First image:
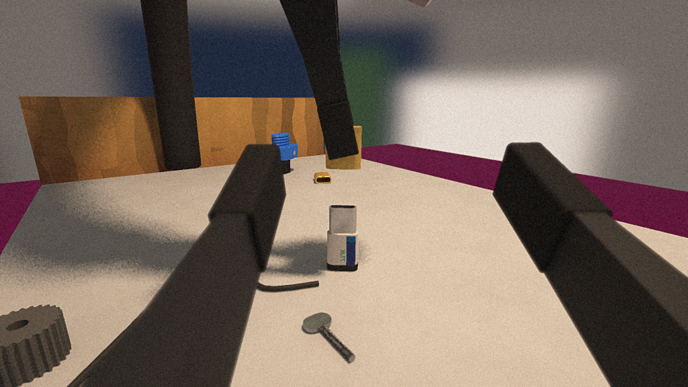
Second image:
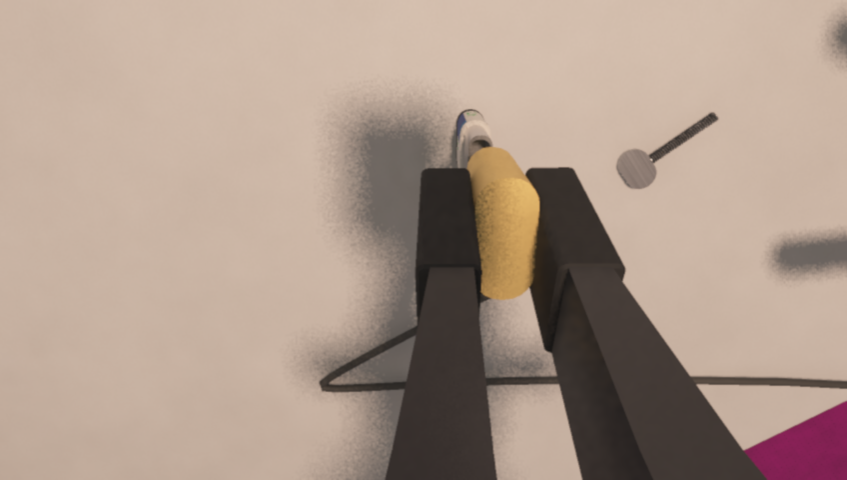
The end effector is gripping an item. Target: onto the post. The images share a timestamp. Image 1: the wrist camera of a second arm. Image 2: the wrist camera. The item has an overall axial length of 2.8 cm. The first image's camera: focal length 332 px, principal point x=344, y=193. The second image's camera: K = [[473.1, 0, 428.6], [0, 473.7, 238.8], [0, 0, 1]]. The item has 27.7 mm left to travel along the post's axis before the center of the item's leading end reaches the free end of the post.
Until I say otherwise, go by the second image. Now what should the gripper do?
It's lined up and straight, so guide it straight on.

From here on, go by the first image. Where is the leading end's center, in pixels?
x=343, y=167

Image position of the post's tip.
x=342, y=206

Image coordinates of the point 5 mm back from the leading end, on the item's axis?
x=343, y=160

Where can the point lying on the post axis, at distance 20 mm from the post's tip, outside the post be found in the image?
x=343, y=178

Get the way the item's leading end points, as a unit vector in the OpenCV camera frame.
[-0.01, 0.96, 0.28]

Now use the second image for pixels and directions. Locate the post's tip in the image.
x=479, y=169

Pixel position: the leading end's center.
x=490, y=197

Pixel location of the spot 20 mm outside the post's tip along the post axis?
x=486, y=188

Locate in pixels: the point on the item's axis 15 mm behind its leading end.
x=497, y=218

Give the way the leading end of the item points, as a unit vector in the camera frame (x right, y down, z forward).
[0.02, -0.37, 0.93]

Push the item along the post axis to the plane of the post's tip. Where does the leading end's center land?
x=480, y=169

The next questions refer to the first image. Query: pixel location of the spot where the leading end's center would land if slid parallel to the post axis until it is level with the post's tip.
x=342, y=206
